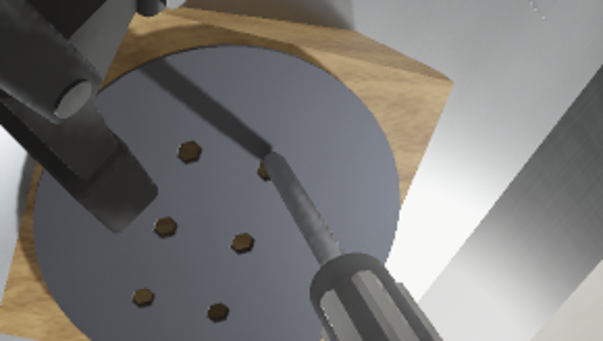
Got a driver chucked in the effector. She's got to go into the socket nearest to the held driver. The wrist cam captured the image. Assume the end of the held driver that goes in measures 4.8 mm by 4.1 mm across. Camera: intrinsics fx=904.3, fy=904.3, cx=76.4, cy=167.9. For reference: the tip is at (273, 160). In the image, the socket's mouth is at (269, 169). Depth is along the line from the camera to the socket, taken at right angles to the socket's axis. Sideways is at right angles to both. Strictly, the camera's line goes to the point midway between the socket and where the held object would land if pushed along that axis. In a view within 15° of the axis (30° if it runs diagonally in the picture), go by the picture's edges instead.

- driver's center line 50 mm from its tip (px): (342, 275)
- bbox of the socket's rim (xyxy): [257, 159, 280, 180]
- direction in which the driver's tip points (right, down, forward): [-0.03, -0.39, 0.92]
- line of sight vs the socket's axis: 27°
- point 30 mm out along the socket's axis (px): (305, 232)
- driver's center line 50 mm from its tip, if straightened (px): (342, 276)
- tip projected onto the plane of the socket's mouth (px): (270, 157)

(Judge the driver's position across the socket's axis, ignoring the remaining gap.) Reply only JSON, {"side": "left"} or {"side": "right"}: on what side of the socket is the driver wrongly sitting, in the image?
{"side": "right"}

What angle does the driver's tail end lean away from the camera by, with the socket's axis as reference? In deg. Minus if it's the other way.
0

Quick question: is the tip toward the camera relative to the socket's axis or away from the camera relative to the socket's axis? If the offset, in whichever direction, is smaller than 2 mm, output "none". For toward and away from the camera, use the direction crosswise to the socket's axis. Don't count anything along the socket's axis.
toward
